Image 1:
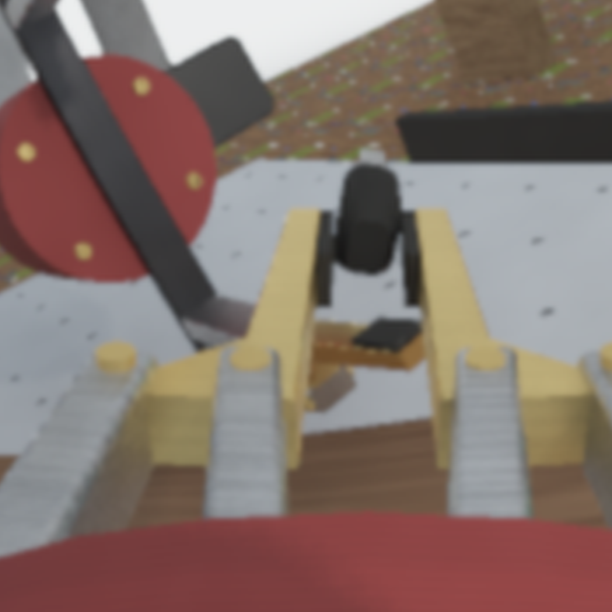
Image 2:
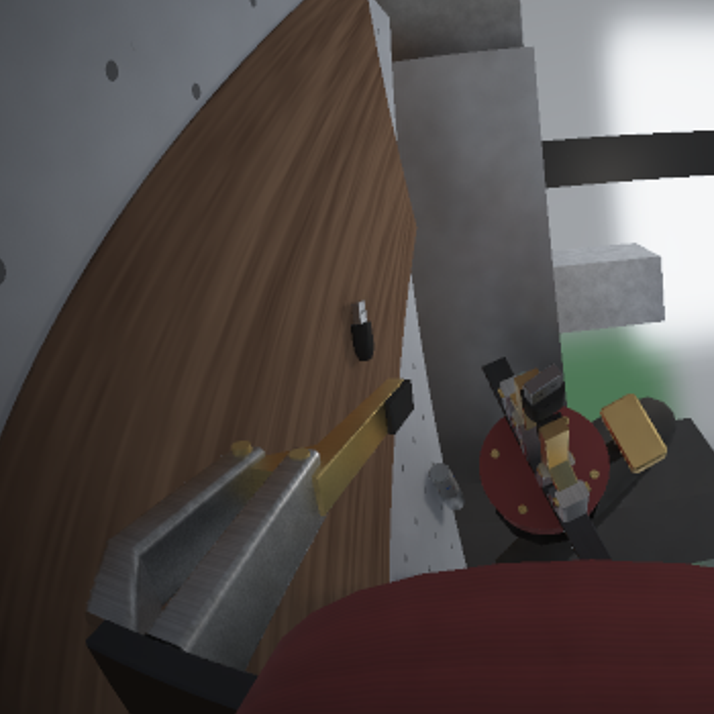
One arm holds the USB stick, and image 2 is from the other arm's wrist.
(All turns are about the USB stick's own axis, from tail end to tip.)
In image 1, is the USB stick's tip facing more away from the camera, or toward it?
Away
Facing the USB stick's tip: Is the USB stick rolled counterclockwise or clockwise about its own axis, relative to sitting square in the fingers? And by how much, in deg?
10° counterclockwise
